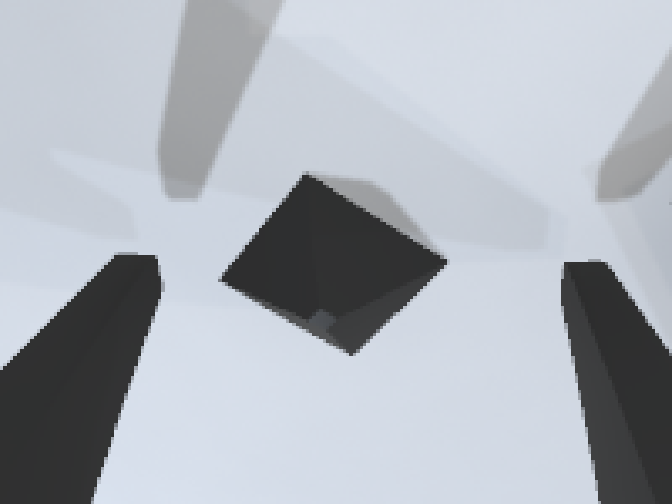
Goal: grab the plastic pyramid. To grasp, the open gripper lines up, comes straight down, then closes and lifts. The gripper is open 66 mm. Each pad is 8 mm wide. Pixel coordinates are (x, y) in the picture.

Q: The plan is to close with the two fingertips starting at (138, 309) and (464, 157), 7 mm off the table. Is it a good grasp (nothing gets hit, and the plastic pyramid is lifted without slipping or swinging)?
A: No
